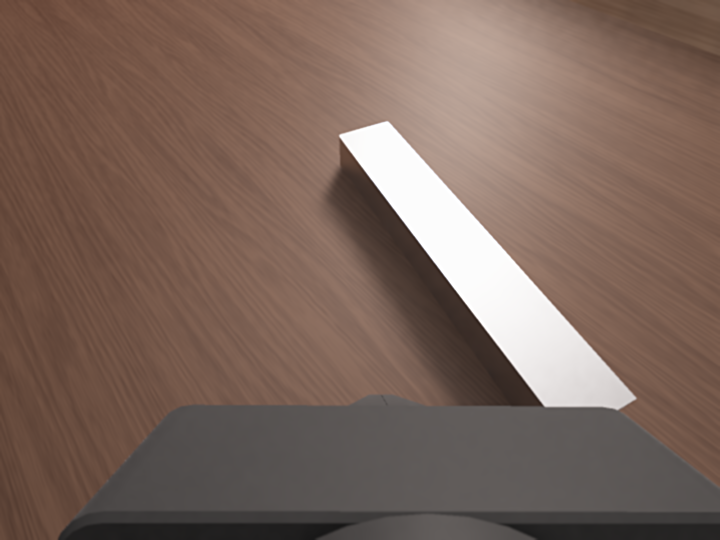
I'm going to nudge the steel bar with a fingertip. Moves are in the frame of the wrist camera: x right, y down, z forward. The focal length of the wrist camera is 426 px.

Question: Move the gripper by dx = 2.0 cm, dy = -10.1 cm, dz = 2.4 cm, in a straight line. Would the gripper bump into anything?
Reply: No

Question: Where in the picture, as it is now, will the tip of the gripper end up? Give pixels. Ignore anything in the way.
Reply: [424, 146]

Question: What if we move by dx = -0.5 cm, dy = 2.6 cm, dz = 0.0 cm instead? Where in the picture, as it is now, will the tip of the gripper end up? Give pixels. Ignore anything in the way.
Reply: [367, 477]

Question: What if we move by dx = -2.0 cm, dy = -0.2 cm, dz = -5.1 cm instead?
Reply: [310, 464]
